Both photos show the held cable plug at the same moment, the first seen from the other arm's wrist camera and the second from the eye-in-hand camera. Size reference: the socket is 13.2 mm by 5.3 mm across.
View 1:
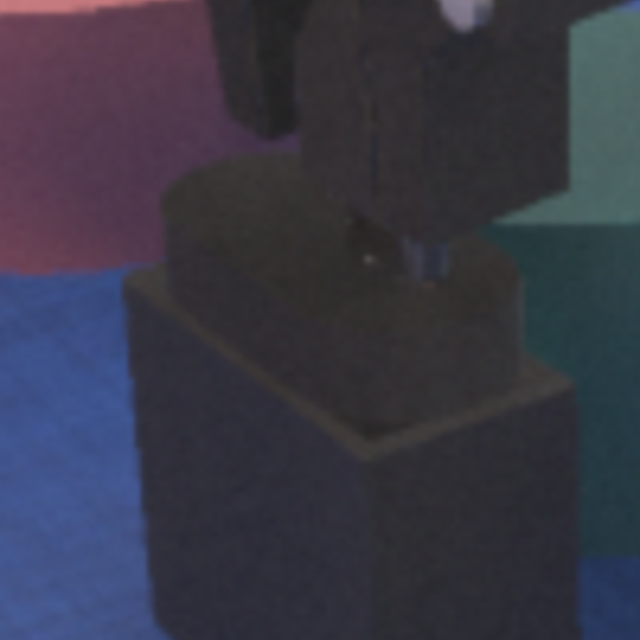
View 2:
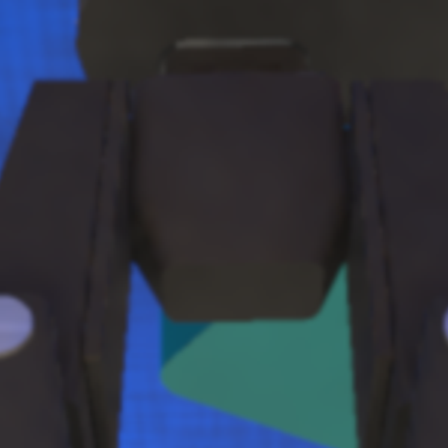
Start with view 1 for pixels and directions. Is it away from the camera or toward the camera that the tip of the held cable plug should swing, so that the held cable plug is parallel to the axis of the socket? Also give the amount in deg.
0 degrees
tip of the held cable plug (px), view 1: [398, 256]
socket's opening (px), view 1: [400, 258]
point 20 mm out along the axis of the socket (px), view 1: [391, 43]
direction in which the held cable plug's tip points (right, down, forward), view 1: [0.02, 0.94, 0.35]
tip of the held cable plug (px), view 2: [234, 63]
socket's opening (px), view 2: [233, 62]
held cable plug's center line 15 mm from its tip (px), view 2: [239, 195]
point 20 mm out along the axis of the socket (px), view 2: [240, 245]
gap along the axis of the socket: 0.2 mm
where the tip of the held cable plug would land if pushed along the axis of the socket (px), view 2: [234, 61]
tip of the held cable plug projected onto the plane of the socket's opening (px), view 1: [398, 258]
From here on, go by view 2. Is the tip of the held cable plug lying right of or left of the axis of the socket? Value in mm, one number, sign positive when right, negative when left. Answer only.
0.0
